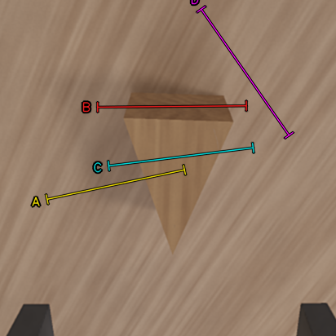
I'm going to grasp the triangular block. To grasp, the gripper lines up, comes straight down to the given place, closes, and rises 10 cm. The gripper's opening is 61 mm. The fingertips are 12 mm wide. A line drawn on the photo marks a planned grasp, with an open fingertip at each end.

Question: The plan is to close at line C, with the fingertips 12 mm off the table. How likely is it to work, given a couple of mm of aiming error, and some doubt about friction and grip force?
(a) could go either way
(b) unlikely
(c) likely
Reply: c
